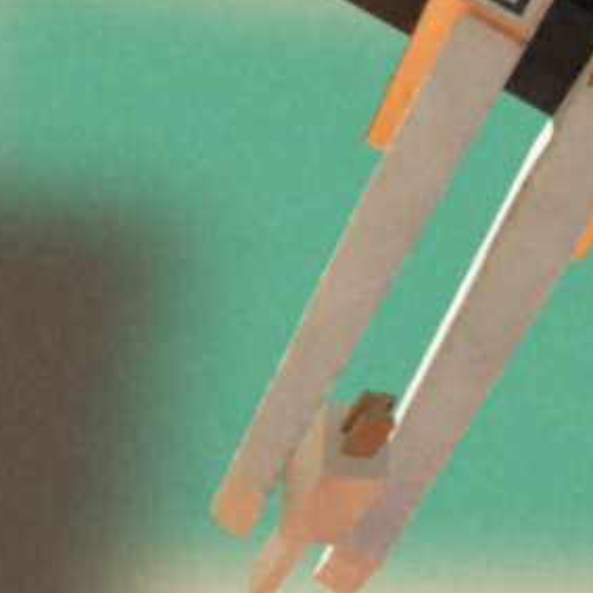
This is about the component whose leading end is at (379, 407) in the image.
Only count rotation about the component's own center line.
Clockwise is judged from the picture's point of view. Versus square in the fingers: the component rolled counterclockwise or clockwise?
counterclockwise
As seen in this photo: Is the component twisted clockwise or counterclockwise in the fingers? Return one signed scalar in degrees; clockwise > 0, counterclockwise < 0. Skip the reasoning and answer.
-25
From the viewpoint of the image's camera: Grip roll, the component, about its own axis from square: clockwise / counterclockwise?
counterclockwise
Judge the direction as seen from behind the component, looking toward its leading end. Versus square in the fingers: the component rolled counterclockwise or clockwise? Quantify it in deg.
clockwise, 25°
